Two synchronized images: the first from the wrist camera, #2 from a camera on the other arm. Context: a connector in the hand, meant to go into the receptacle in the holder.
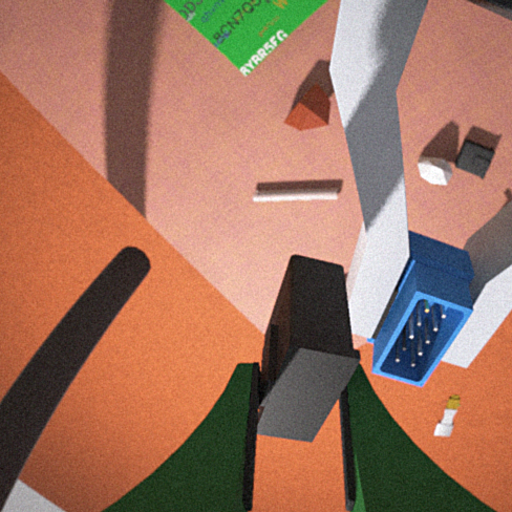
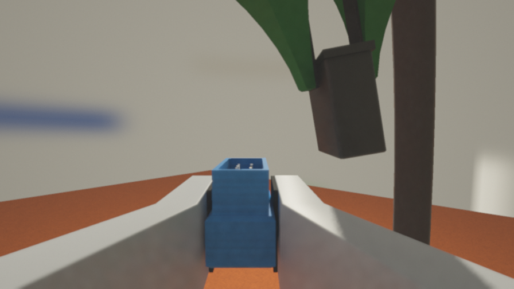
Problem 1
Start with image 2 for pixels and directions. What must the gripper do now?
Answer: Tilt the connector's rear end 9.7° to the right, pivoting on its leading end. Shift the connector 29 mm to the left. Then slide it straight in.

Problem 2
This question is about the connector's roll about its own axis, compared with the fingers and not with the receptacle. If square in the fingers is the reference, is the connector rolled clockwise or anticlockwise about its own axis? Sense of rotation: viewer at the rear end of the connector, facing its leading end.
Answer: Clockwise

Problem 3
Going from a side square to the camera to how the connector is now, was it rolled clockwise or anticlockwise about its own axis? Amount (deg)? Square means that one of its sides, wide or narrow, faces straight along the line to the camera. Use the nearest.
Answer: Anticlockwise, 17.5°

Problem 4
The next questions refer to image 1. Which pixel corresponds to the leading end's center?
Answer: (301, 303)

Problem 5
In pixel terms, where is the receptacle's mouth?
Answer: (420, 343)

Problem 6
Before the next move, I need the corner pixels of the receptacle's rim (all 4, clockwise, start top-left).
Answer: (419, 297), (466, 313), (419, 383), (377, 370)

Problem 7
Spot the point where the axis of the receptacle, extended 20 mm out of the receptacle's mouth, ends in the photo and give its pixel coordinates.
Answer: (422, 412)

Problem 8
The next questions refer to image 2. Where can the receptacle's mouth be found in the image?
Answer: (243, 162)

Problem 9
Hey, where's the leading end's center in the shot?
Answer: (346, 151)

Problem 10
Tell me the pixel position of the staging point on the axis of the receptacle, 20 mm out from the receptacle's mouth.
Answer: (243, 94)

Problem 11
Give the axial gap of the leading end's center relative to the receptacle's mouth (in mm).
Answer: 4 mm

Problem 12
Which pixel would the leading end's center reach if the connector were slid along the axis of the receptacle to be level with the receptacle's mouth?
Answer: (346, 164)

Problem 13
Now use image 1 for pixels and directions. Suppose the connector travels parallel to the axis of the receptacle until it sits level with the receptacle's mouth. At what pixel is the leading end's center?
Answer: (304, 293)

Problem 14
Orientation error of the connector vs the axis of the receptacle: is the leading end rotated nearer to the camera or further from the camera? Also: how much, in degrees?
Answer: Nearer, 3.0°

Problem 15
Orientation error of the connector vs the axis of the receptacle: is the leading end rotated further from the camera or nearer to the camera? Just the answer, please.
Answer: Nearer
